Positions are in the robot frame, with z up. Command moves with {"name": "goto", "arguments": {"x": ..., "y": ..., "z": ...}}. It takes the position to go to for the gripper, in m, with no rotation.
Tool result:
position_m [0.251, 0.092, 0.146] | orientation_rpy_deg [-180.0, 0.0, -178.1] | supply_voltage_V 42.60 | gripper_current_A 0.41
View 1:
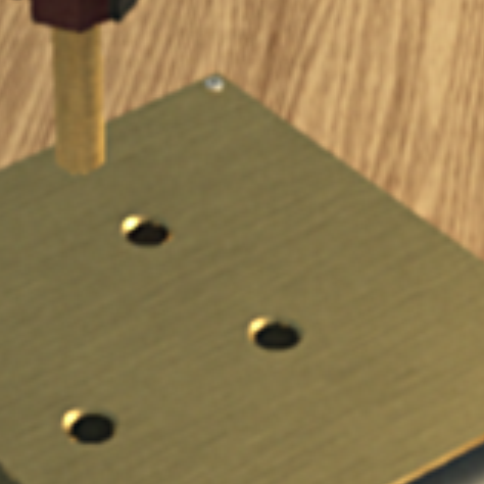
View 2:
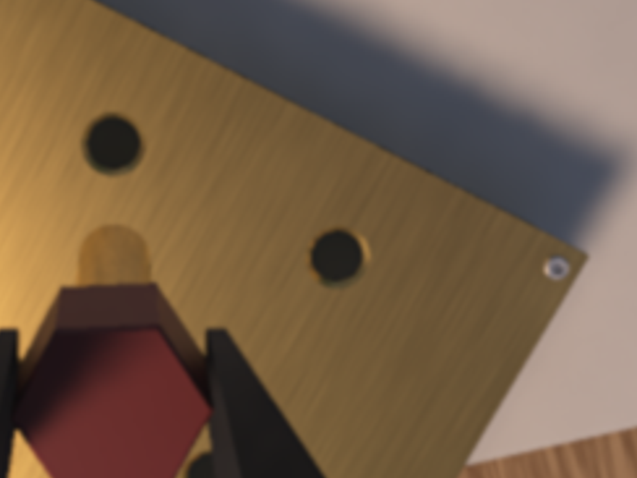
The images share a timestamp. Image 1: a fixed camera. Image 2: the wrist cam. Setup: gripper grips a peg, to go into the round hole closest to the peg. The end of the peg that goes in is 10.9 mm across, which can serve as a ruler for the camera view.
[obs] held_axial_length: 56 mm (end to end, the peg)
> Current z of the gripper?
0.146
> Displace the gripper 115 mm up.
{"name": "goto", "arguments": {"x": 0.251, "y": 0.092, "z": 0.261}}
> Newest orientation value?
[-180.0, 0.0, -178.1]
